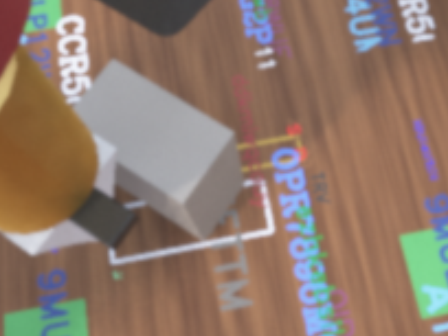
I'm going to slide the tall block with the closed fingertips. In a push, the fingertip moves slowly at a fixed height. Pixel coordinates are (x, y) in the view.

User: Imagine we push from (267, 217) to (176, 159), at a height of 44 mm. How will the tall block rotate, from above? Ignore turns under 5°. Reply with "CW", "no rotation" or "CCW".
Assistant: no rotation
